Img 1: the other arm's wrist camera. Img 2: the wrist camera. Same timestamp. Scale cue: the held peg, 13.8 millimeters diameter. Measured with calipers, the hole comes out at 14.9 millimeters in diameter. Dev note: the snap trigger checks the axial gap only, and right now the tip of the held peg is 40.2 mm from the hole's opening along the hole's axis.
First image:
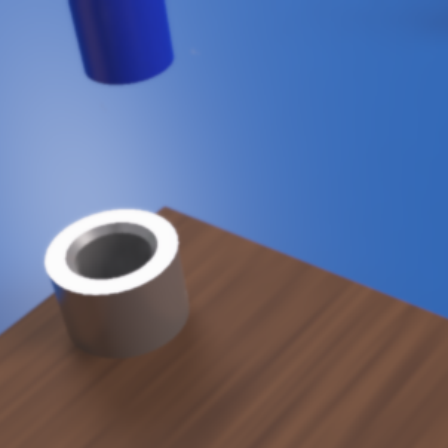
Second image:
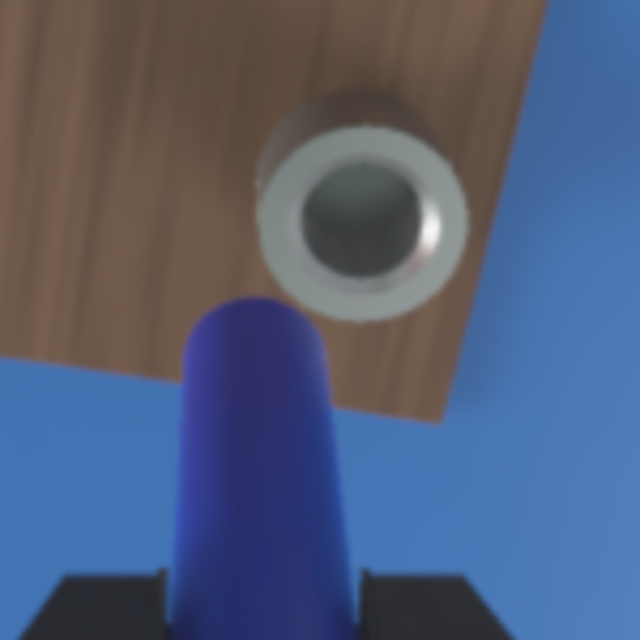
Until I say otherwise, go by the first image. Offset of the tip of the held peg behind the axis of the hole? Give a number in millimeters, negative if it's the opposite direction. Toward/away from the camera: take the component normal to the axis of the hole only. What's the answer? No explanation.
-9.2
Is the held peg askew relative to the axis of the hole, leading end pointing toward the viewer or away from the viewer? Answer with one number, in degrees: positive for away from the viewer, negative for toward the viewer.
-0.2
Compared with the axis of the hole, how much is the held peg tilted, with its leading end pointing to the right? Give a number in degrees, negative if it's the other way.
-0.1
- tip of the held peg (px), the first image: [129, 62]
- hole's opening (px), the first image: [111, 249]
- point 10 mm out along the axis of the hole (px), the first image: [100, 206]
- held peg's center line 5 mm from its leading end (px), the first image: [122, 31]
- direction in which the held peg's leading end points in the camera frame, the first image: [0.11, 0.71, 0.69]
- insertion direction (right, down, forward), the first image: [0.11, 0.71, 0.69]
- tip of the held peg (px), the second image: [254, 362]
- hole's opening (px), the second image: [363, 226]
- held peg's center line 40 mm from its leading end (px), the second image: [261, 583]
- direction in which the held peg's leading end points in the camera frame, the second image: [0.00, -0.55, 0.83]
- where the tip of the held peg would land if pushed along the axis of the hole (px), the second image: [250, 220]
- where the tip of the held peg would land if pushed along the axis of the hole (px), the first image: [170, 268]
